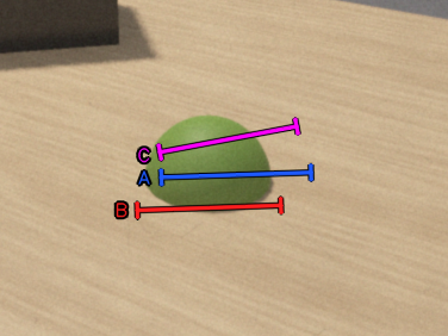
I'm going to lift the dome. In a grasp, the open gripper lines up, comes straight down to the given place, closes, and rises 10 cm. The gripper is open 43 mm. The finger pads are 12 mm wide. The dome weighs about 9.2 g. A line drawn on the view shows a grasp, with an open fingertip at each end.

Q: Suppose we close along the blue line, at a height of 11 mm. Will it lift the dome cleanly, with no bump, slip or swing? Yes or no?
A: No
